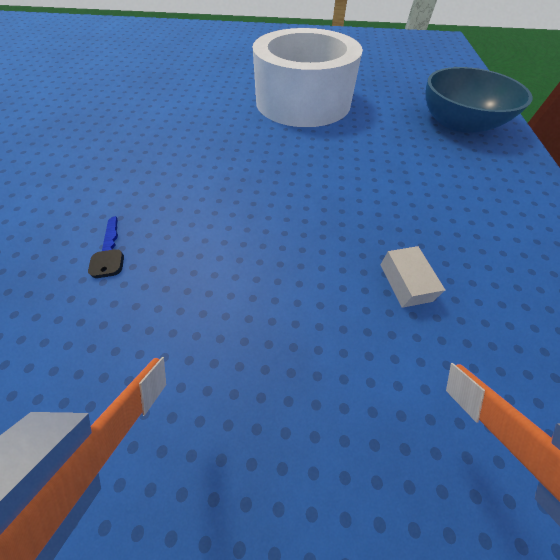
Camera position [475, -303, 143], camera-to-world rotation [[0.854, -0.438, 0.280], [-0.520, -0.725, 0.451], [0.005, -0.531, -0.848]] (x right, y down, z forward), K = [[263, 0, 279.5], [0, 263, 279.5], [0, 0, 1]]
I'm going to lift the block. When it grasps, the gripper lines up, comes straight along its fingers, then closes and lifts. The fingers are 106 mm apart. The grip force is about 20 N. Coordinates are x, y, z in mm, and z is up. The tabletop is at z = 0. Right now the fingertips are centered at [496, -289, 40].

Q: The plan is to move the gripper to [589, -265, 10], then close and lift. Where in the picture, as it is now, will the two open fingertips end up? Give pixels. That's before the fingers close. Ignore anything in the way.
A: [318, 268] and [492, 271]

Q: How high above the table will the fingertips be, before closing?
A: 10 mm

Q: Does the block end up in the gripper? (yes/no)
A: yes

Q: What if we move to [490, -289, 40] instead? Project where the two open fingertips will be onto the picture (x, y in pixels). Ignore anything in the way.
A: [150, 378] and [438, 384]

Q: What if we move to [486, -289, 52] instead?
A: [125, 377] and [447, 383]

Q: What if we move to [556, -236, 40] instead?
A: [244, 222] and [445, 226]

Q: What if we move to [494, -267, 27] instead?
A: [157, 337] and [390, 342]
